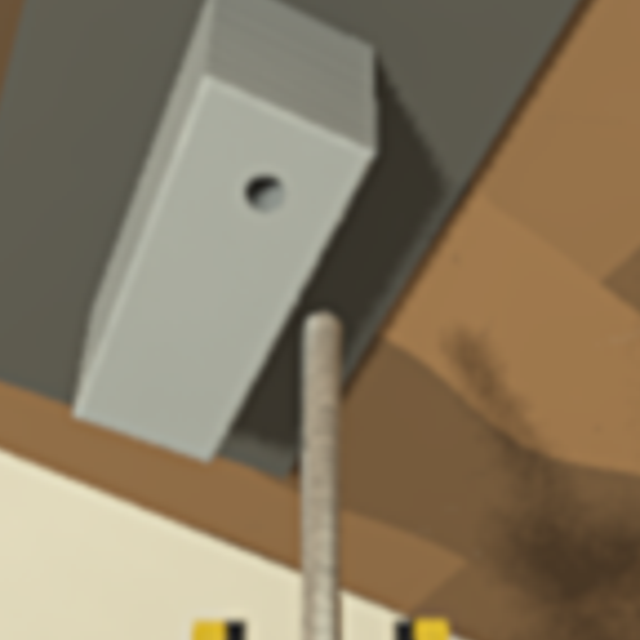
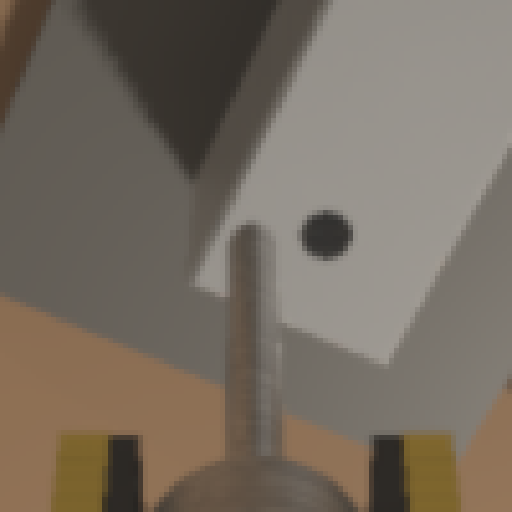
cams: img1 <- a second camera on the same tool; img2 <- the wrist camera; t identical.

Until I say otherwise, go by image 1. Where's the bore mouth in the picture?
[265, 193]
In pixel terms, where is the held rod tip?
[322, 325]
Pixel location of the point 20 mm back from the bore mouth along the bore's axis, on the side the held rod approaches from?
[260, 278]
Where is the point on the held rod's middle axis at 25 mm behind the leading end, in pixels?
[321, 457]
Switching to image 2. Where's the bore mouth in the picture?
[326, 235]
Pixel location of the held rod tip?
[252, 244]
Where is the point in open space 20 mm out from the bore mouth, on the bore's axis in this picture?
[334, 312]
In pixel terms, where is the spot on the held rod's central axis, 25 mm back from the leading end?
[253, 342]
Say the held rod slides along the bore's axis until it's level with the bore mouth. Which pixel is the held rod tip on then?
[251, 172]
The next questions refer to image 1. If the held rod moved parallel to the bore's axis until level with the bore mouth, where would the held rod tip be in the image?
[323, 240]
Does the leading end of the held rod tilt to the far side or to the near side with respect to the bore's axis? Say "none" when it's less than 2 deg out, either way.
Near side
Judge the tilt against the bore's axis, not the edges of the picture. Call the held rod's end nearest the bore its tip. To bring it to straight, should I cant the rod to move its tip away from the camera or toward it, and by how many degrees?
Tip away from the camera, 2.9°
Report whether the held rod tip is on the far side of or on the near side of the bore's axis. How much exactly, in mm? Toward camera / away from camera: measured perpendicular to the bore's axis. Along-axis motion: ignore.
7.1 mm to the far side
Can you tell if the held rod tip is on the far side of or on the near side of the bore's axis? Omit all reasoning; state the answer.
Far side
